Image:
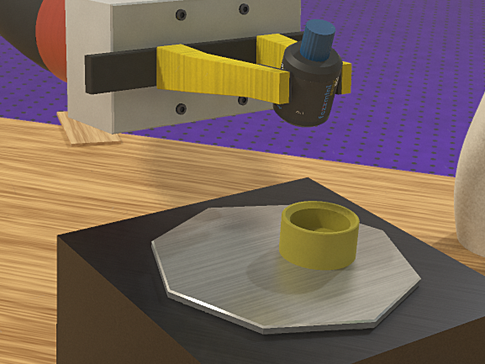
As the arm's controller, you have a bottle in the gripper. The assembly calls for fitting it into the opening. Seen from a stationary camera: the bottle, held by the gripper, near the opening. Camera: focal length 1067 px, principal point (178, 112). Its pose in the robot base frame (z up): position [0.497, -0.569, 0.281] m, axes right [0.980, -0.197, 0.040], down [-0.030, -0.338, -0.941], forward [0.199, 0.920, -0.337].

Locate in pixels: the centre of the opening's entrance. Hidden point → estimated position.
(320, 216)
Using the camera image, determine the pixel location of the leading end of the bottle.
(300, 113)
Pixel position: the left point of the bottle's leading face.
(276, 108)
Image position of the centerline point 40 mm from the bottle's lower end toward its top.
(320, 28)
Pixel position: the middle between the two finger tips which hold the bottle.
(316, 83)
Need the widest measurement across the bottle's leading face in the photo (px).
47 px
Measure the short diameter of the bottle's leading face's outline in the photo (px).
26 px
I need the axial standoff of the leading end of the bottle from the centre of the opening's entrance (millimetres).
43.3 mm
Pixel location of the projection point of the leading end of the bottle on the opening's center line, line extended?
(329, 118)
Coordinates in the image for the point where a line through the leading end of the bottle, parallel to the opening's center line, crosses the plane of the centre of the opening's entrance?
(292, 211)
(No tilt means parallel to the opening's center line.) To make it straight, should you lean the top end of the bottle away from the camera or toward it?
away
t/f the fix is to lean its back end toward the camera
false
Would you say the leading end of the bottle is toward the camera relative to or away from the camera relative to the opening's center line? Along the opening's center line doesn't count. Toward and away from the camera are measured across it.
Away
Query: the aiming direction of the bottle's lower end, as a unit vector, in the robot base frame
[-0.04, 0.28, -0.96]
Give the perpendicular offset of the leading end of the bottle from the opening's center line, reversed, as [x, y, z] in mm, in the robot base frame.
[10.2, -6.4, 0.0]
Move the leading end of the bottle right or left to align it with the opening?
Right
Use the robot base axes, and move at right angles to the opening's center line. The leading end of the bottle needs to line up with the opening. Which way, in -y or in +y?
-y
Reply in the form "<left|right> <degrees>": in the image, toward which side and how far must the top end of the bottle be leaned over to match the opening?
left 7
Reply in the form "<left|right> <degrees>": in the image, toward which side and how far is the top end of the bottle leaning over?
right 7
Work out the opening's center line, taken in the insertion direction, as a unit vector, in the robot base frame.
[0.00, 0.00, -1.00]
